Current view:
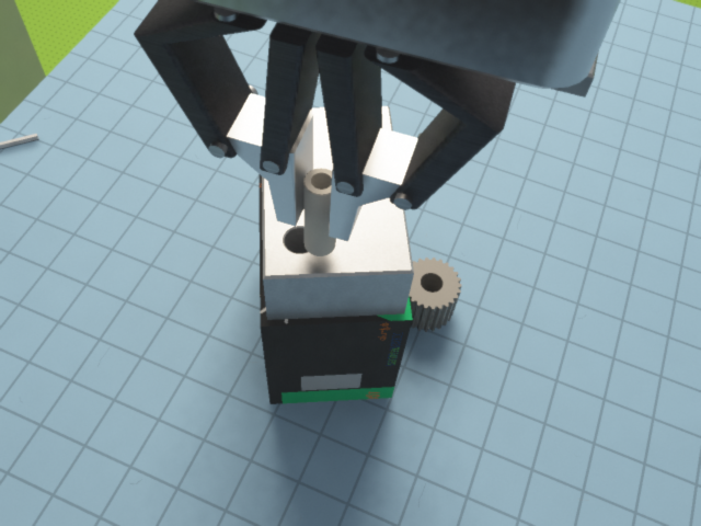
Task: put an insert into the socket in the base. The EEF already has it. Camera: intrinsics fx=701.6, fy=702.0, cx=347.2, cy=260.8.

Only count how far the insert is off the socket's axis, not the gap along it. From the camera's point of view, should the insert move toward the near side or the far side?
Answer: Toward the far side.

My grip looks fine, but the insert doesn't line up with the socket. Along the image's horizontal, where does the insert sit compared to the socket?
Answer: To the right of it.

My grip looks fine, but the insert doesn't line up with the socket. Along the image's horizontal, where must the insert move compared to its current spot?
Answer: To the left of it.
